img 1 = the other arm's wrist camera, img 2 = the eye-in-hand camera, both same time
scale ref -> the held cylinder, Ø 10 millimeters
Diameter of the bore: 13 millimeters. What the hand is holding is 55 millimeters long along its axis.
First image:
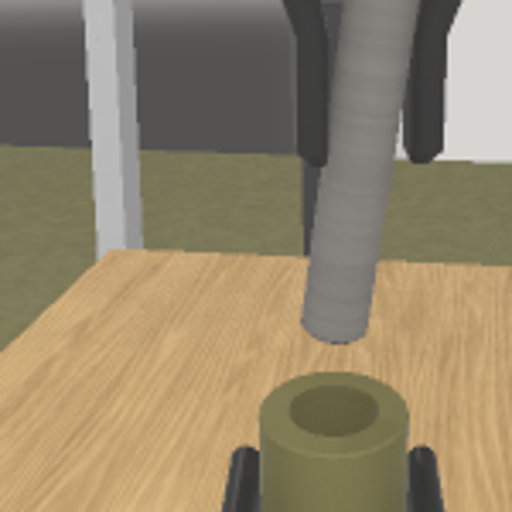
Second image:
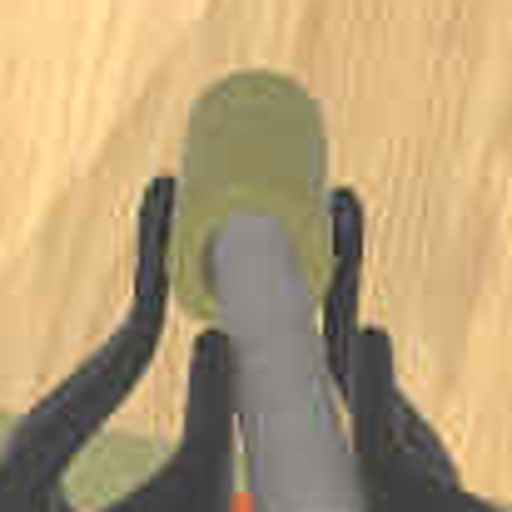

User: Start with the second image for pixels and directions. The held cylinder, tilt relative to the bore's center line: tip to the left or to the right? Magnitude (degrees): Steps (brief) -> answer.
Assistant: Tip at (252, 244)
30 mm back along its center line: (283, 391)
If it were straight, that would be at (245, 392)
The difference has a component of 37.7 px to the right
At about 9.89 px/mm, that's 37.7 / 9.89 = 3.8 mm
Its back end leans asin(3.8 / 30) = 7° that way, so its tip points to the left
Final answer: left, 7°
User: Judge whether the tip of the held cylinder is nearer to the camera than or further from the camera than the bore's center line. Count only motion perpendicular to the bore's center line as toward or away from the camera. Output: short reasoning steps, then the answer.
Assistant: The second image: tip at (252, 244), bore at (250, 265)
The first image: tip at (333, 330), bore at (333, 409)
Let g be the gap along the axis, d the offset away from the second image's camera, and s the offset to the right in the second image
s ≈ 0.1 mm
In the second image it looks -2.4 mm out along the axis: 0.5 g + 0.87 d = -2.4
In the first image it looks 11.3 mm out along the axis: 0.84 g - 0.55 d + 0.02 s = 11.3
Solving: g = 8.5 mm, d = -7.6 mm
Final answer: nearer
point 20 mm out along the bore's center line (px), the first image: (334, 283)
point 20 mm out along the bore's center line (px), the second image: (246, 354)
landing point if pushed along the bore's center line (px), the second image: (253, 211)
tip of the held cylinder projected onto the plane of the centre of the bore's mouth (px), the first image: (333, 380)
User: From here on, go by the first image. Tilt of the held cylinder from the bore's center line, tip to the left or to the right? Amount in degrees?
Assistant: left, 7°
